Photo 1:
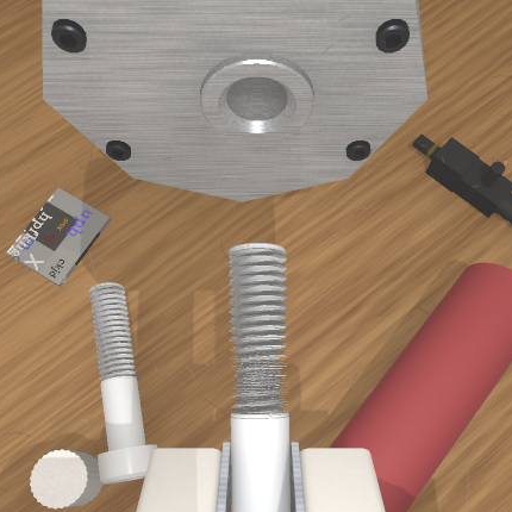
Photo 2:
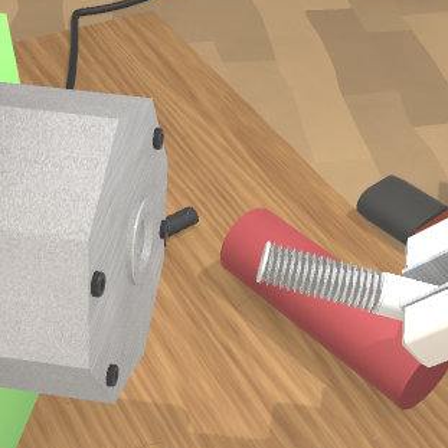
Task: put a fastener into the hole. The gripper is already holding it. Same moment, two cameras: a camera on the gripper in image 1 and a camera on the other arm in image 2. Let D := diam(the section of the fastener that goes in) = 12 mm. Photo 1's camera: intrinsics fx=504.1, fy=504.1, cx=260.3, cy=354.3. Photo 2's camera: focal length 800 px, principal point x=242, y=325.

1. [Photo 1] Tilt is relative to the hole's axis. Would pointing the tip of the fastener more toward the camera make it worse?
Yes

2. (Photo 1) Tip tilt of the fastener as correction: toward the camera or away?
As correction, the tip should be tilted 11° away from the camera.

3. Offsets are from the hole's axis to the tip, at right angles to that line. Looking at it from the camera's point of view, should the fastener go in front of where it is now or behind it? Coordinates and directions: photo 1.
front

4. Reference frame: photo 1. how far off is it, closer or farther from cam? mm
farther, 2 mm

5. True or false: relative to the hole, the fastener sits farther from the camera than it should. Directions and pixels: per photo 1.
True
